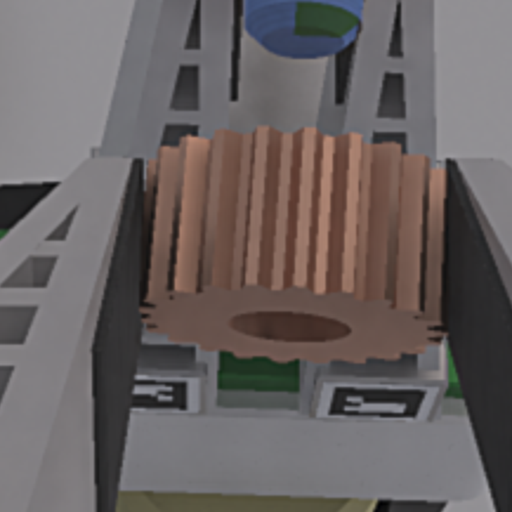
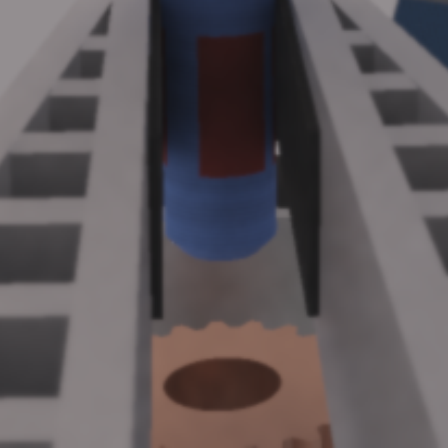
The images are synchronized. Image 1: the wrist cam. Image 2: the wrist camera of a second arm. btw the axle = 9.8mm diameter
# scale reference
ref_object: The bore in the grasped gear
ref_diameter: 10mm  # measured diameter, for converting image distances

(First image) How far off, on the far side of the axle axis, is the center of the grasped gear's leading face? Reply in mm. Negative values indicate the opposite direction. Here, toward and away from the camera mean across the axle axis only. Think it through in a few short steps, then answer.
Leading end at (299, 180), axle at (302, 43)
Gap along the axis ≈ 9.8 mm
Pushed straight on, it lands at (301, 72)
Its miss has a component of 28.9 px to the far side
Scale that way ≈ 4.68 px/mm
Offset = 28.9 / 4.68 = 6.2 mm
So: 6.2
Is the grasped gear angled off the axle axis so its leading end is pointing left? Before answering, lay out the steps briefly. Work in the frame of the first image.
Leading end at (299, 180)
10 mm back along its center line: (291, 296)
If it were straight, that would be at (296, 297)
The difference has a component of 5.3 px left
At about 12.32 px/mm, that's 5.3 / 12.32 = 0.4 mm
Its rear end leans asin(0.4 / 10) = 2° that way, so its leading end points right
So: no
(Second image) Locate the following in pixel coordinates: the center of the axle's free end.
(221, 246)
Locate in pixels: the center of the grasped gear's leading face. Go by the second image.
(222, 383)
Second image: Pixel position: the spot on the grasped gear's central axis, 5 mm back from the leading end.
(225, 438)
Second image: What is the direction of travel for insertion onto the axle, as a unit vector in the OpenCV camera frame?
[-0.02, -0.99, -0.17]
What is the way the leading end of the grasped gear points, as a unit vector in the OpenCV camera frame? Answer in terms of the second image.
[-0.06, -0.98, -0.16]
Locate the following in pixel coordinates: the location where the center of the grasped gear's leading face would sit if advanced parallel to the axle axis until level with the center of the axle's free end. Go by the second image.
(220, 273)
